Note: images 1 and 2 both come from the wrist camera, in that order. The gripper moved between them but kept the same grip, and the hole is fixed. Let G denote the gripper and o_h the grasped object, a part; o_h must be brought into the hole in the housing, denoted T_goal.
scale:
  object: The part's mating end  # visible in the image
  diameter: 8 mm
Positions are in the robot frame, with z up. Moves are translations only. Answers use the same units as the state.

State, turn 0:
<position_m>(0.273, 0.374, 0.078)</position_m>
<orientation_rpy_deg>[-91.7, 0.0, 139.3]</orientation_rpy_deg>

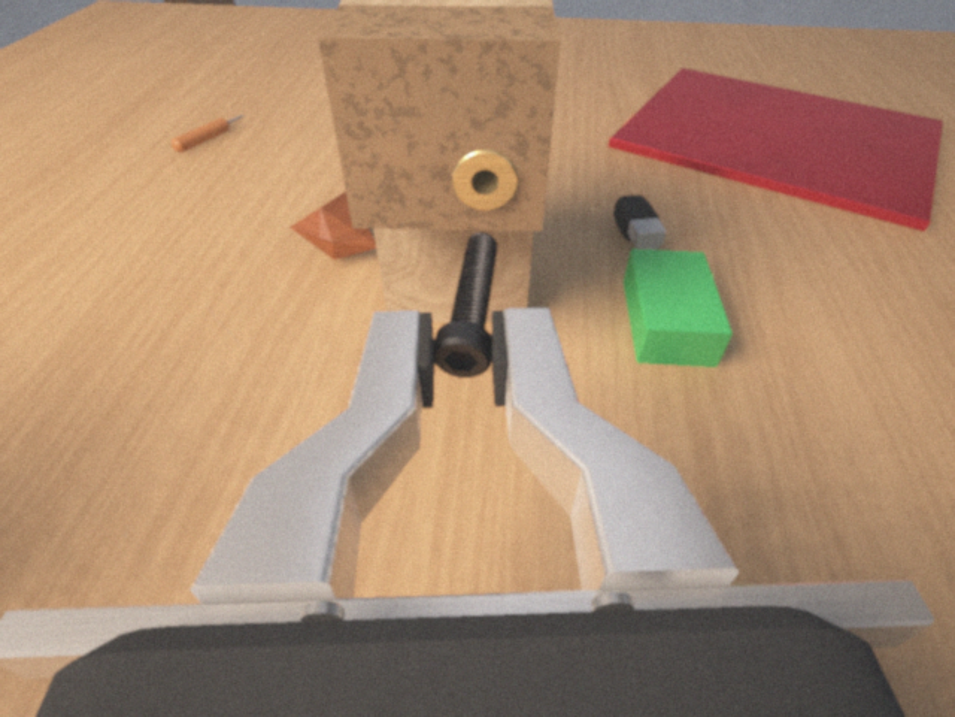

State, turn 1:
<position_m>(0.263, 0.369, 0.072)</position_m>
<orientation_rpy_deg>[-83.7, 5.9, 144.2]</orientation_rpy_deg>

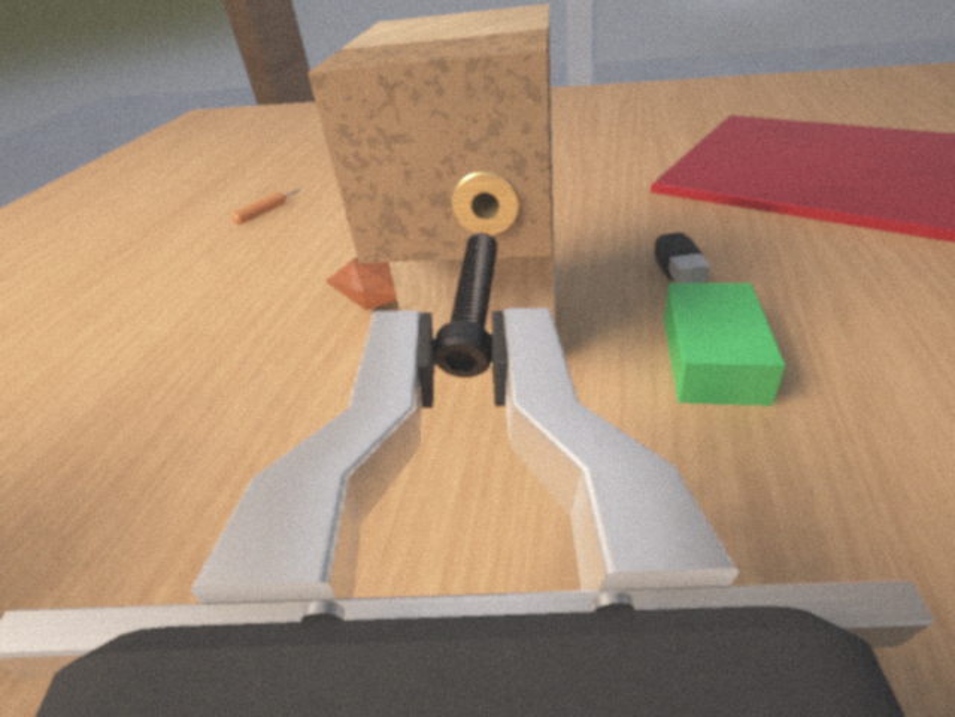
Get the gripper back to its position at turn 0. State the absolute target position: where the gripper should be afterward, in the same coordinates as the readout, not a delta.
(0.273, 0.374, 0.078)
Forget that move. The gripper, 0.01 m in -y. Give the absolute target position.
(0.263, 0.359, 0.072)
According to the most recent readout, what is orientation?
[-83.7, 5.9, 144.2]
